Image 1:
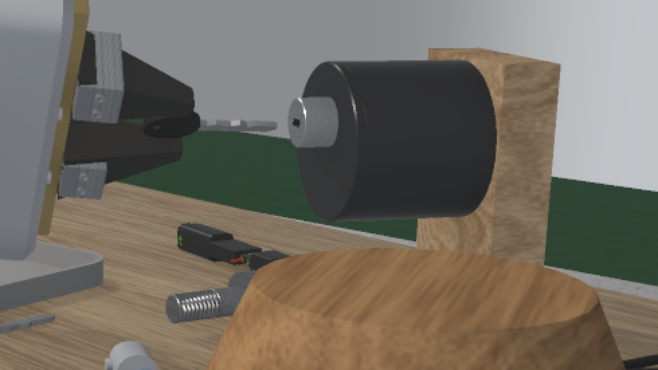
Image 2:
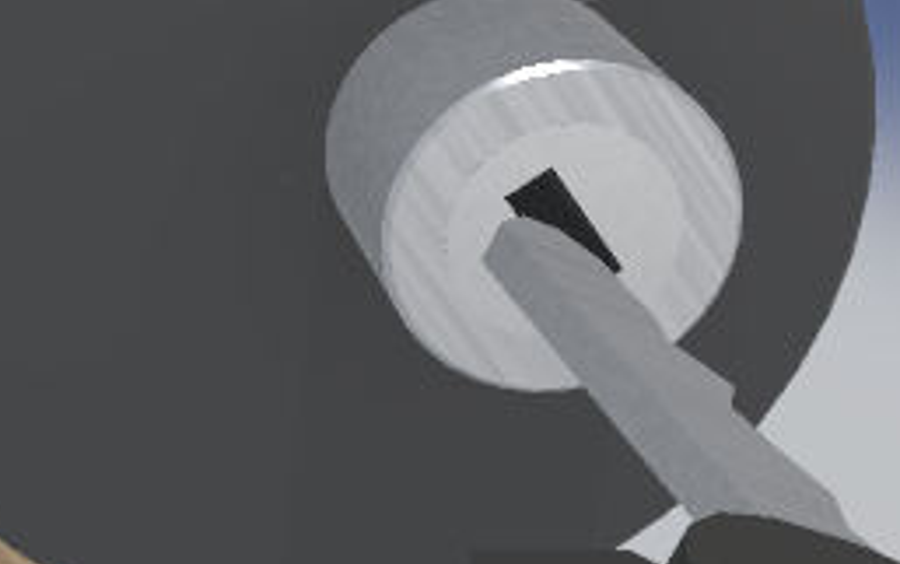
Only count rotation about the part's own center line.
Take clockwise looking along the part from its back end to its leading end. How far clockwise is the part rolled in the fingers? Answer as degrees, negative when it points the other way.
22
